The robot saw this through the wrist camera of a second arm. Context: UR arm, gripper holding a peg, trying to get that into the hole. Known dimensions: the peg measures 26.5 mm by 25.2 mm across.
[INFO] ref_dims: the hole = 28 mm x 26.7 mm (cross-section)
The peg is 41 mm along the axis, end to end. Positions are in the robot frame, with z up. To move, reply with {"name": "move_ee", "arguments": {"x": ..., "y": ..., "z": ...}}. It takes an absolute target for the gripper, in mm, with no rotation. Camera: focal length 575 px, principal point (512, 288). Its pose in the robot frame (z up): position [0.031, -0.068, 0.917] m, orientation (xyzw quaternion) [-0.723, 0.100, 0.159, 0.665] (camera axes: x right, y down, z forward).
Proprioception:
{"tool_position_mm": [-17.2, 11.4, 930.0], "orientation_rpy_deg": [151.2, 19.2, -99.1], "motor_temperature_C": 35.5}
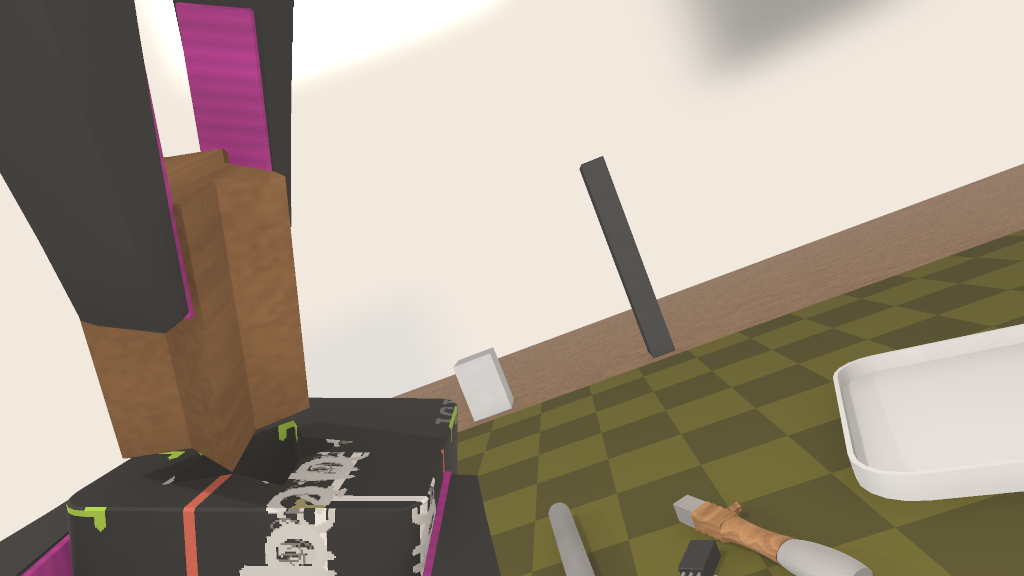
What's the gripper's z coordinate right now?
930.0 mm

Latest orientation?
[151.2, 19.2, -99.1]

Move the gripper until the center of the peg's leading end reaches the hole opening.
{"name": "move_ee", "arguments": {"x": -12.8, "y": 10.7, "z": 922.7}}
